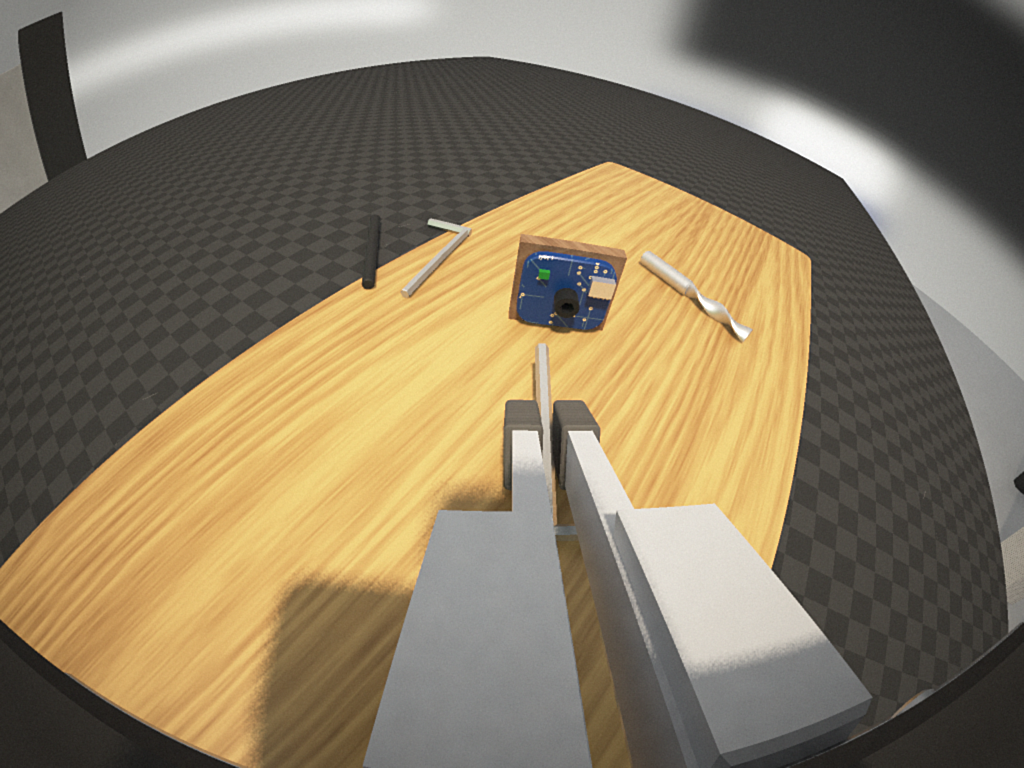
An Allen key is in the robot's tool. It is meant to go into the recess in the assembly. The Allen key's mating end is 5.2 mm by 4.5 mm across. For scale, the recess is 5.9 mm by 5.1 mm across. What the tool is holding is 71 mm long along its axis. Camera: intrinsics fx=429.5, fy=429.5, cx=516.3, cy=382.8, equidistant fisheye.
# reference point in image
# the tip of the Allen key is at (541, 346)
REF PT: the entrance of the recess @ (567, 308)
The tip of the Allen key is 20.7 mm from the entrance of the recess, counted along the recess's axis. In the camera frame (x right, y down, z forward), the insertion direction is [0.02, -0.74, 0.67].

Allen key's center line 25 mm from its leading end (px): (544, 404)
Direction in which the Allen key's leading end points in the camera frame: [0.00, -0.82, 0.57]
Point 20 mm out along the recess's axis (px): (570, 341)
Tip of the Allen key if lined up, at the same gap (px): (570, 342)
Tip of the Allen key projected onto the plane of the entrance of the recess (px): (540, 312)

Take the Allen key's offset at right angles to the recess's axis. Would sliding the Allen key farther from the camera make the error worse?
Yes

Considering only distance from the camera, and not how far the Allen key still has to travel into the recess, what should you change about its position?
Move it closer to the camera

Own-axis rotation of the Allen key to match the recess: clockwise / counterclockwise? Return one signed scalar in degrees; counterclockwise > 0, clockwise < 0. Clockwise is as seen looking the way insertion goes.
-7

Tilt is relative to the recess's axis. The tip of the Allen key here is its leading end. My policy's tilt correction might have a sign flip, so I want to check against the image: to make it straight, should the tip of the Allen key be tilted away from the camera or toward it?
The tip should be tilted away from the camera.

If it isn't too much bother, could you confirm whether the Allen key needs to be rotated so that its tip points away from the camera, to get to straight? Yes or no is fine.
Yes

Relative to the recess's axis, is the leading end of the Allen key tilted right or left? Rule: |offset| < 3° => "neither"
neither

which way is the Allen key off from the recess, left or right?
left

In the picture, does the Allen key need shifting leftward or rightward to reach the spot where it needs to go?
It needs shifting rightward.
